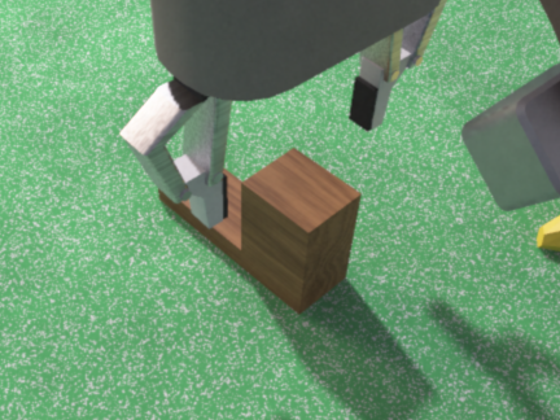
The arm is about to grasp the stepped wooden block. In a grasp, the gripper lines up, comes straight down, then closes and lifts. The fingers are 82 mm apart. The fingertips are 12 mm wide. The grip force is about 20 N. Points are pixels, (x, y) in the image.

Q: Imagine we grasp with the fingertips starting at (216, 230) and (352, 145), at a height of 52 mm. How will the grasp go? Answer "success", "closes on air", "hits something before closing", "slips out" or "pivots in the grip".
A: success
